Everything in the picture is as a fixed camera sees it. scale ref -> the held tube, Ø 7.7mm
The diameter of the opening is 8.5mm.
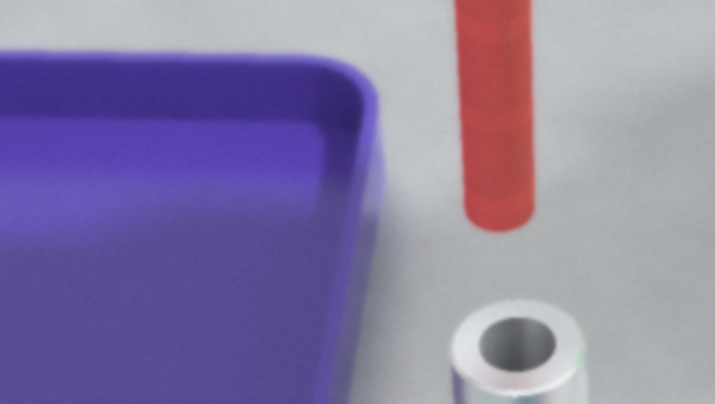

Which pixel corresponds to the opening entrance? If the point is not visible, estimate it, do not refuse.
(517, 344)
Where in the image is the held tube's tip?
(499, 207)
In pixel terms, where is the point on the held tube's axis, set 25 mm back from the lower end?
(493, 30)
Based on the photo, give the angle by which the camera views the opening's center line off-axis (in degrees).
45 deg
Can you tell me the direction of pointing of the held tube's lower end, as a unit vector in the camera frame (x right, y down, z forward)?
[0.01, 0.71, 0.71]
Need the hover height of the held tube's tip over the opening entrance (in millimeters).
13.0 mm
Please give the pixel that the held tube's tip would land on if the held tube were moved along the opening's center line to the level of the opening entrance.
(504, 295)
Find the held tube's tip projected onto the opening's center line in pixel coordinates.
(512, 255)
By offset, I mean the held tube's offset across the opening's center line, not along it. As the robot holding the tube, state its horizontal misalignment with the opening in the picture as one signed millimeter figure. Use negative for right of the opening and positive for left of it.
+1.1 mm
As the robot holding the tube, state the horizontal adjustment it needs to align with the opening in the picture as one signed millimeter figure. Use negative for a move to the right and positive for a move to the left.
-1.1 mm
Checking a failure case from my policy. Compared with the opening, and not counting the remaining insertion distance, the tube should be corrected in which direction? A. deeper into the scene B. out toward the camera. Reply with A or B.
B
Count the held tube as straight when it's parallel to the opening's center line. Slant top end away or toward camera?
away
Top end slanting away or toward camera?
toward
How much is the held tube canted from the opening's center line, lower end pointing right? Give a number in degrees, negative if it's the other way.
-1
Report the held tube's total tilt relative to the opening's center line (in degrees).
4 deg
